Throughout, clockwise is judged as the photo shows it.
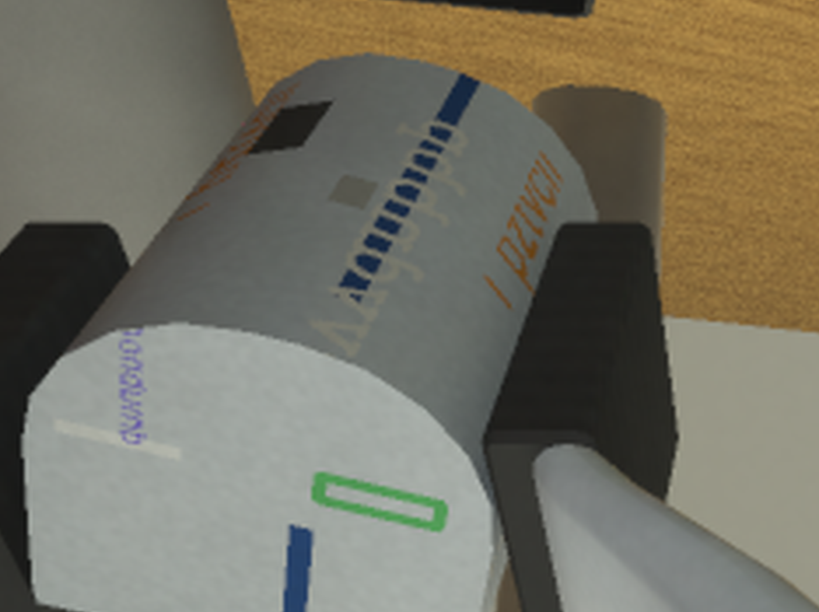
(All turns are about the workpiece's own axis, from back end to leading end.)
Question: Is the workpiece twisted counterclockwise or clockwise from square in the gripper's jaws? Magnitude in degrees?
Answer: 18° clockwise
